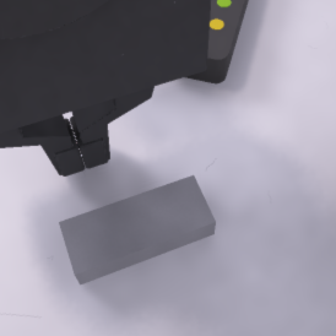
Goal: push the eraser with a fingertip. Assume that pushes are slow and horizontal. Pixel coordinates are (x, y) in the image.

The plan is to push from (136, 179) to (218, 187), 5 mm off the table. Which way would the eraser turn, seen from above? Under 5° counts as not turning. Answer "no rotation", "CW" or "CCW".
CW
